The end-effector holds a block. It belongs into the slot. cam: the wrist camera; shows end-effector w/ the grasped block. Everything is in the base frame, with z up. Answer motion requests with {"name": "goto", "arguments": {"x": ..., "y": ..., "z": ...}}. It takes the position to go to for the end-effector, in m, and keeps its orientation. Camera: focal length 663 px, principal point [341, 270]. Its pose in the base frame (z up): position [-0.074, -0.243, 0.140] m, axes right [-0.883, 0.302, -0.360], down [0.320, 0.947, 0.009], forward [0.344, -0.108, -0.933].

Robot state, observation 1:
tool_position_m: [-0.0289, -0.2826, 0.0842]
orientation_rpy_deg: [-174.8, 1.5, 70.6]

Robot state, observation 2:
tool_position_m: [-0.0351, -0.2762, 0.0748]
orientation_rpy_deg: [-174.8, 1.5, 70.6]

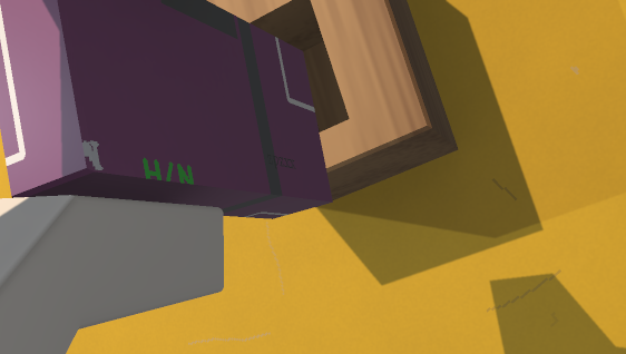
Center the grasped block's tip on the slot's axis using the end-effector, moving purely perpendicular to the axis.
{"name": "goto", "arguments": {"x": -0.0328, "y": -0.2951, "z": 0.0748}}
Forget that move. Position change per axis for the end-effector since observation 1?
[-0.0062, 0.0064, -0.0094]
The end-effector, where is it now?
[-0.0351, -0.2762, 0.0748]
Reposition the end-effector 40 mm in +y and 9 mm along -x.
{"name": "goto", "arguments": {"x": -0.0441, "y": -0.2362, "z": 0.0748}}
